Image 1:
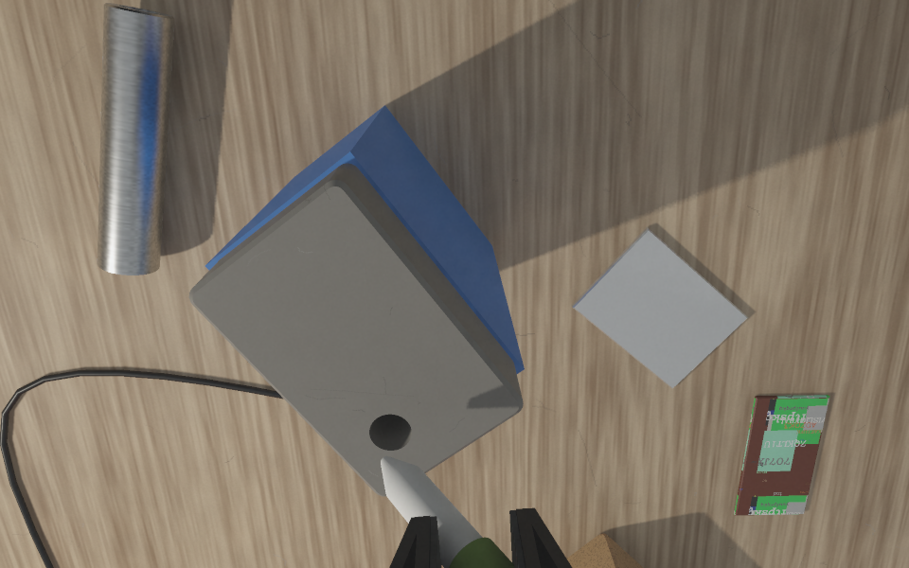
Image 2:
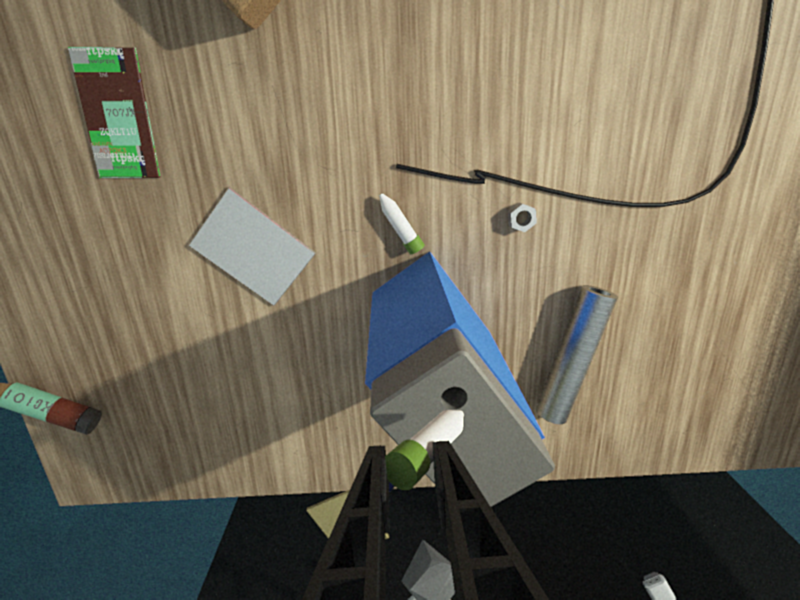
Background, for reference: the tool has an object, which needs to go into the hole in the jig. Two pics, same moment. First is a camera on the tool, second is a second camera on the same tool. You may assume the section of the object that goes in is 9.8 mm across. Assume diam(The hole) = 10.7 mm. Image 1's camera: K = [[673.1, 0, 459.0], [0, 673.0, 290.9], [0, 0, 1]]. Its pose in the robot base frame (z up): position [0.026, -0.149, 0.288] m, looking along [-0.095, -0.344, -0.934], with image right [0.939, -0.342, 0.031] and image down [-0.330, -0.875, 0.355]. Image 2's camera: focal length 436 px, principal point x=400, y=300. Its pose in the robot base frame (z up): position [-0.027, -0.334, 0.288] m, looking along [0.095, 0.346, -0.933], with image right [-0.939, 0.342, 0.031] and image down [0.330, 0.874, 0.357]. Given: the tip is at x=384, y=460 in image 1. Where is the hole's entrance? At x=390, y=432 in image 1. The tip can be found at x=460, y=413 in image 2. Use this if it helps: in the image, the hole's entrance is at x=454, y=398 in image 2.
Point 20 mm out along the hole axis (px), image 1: x=384, y=481
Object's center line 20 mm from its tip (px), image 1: x=431, y=514
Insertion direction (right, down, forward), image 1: [-0.03, -0.36, 0.93]
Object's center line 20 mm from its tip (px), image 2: x=435, y=436
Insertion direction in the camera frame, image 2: [-0.03, -0.36, 0.93]
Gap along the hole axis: 11.0 mm
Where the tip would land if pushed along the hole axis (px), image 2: x=455, y=396
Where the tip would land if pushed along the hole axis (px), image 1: x=388, y=434

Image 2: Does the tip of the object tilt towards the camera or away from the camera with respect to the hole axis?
Away

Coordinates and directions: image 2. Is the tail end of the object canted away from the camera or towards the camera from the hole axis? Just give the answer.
Towards

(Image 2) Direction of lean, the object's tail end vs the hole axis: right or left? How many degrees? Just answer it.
Left, 30°

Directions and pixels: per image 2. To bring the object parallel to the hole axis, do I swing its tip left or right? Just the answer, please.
Left

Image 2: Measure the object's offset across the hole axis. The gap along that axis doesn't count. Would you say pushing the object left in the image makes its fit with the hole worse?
No

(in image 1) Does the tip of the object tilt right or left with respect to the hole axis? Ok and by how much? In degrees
Left, 35°

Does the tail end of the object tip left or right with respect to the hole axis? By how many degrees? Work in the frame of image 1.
Right, 35°
